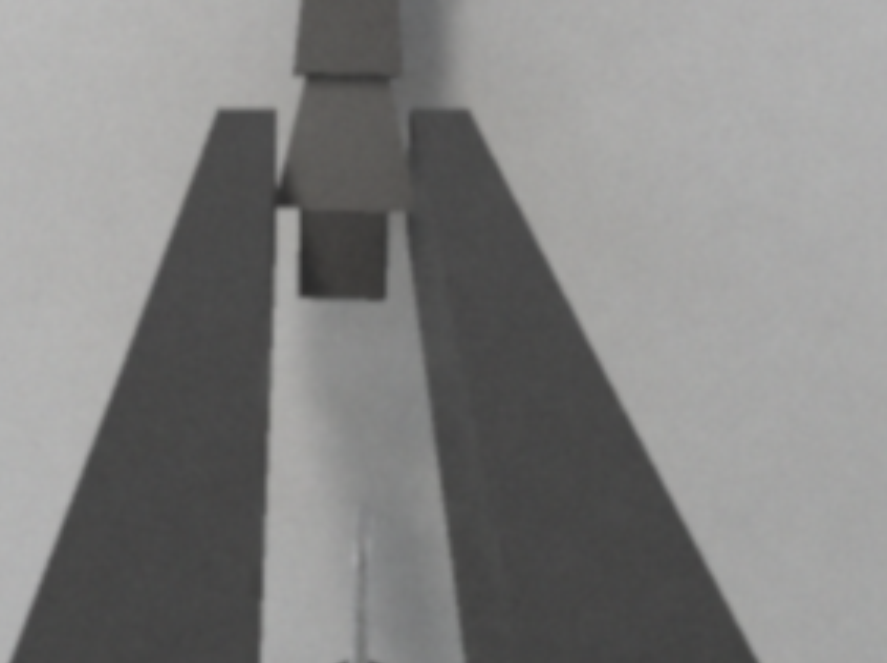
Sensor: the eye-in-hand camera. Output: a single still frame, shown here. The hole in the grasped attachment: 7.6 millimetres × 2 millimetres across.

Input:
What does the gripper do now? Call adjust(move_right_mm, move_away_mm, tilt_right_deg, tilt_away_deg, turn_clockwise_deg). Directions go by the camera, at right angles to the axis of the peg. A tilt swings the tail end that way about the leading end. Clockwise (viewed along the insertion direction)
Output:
adjust(2.7, -0.2, 0, -15, 5)

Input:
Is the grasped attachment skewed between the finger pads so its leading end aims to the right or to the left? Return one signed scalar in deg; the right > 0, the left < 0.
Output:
-2

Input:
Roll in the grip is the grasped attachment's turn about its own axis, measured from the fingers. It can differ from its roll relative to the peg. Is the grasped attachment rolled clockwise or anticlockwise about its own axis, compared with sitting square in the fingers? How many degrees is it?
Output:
0°

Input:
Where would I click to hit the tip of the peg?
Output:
[362, 519]

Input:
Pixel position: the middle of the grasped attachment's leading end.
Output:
[339, 292]

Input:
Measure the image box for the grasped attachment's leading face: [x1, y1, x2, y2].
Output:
[297, 283, 387, 301]

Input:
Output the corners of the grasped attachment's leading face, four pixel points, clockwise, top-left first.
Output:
[297, 283], [378, 285], [387, 301], [297, 299]

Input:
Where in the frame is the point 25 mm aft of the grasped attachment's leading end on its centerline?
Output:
[347, 34]

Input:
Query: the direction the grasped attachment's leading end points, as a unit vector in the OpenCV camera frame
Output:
[-0.03, 1.00, 0.01]

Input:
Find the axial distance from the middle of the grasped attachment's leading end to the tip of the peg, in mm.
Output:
24.6 mm

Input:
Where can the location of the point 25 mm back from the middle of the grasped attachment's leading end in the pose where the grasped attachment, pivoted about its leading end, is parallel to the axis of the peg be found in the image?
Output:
[344, 39]
